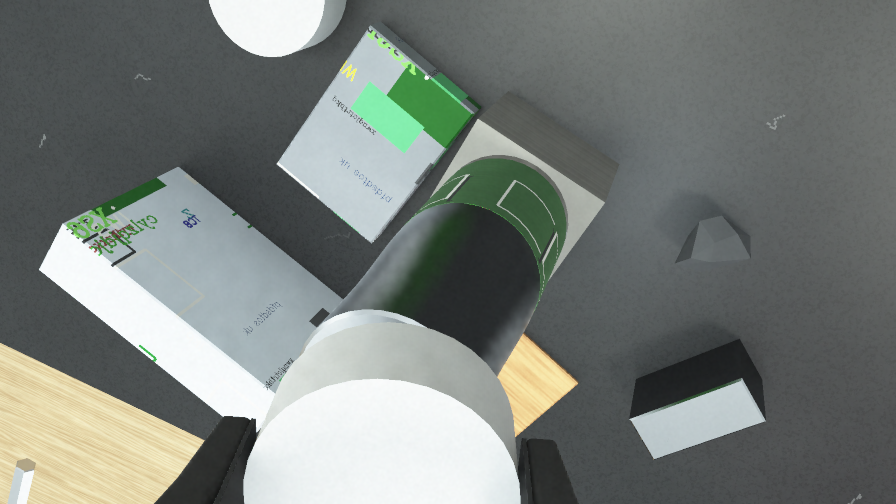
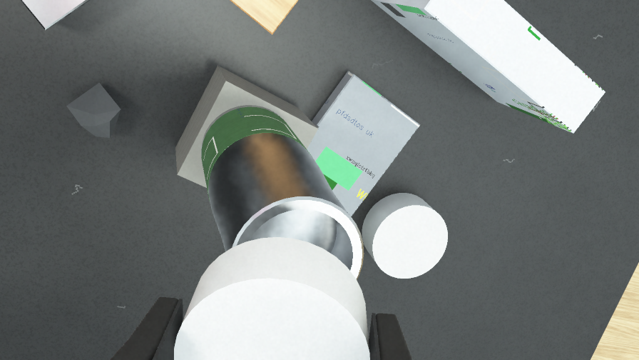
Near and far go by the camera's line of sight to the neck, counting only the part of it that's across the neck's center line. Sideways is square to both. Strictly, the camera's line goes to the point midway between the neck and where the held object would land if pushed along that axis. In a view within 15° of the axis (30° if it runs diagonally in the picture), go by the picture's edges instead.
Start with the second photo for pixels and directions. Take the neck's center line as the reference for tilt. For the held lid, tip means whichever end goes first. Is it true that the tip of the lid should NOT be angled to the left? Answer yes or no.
no
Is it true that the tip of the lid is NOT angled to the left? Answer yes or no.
yes
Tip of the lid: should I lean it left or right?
Left.
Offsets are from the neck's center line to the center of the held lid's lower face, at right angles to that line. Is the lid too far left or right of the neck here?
left
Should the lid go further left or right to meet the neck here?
right
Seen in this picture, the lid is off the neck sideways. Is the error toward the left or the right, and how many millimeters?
Toward the left, 9.2 mm
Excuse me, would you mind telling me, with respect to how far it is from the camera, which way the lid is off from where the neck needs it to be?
Too far from the camera
